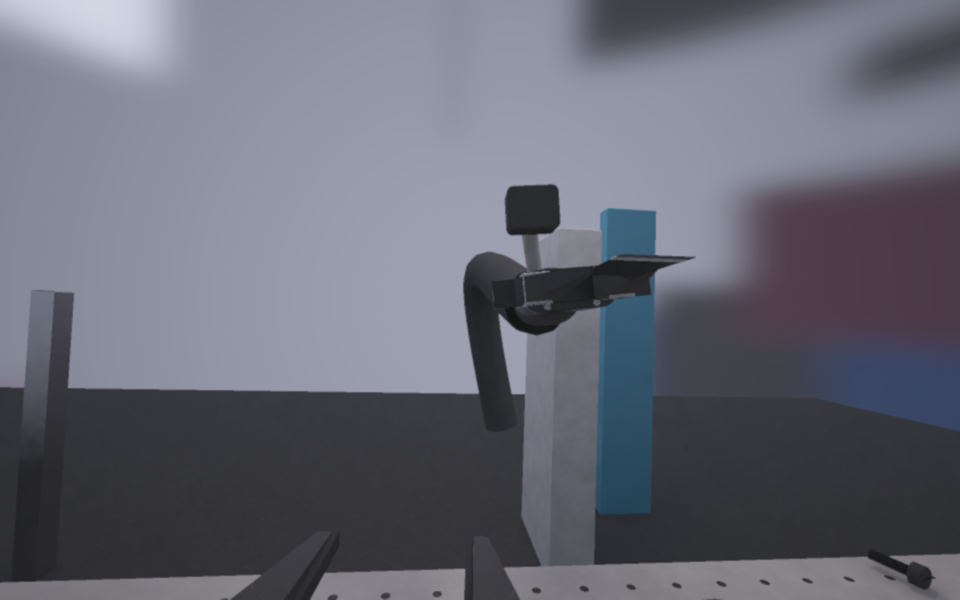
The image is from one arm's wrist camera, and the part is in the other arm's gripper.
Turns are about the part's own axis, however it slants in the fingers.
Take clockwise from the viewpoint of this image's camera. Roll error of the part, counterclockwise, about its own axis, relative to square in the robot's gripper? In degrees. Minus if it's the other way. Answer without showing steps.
-7

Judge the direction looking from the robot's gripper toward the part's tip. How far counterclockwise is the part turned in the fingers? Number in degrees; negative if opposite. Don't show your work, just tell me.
7

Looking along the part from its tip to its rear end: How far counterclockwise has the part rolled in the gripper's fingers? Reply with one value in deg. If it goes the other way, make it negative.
-7

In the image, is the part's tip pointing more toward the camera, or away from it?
Toward

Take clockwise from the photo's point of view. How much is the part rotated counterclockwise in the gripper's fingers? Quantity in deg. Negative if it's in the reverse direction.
-7
